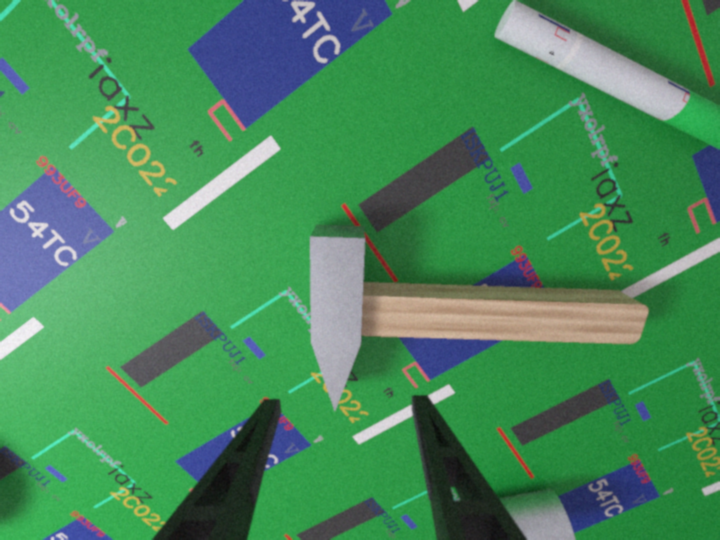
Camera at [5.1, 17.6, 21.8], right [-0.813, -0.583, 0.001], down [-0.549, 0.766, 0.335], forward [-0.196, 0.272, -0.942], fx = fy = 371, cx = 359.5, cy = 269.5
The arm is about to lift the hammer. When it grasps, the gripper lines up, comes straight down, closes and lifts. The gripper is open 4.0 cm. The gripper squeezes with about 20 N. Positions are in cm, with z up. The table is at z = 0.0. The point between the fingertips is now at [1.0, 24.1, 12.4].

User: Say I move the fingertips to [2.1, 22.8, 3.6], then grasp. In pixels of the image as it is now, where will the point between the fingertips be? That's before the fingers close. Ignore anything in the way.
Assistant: [348, 260]

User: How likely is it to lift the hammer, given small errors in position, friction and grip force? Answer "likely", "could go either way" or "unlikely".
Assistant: unlikely
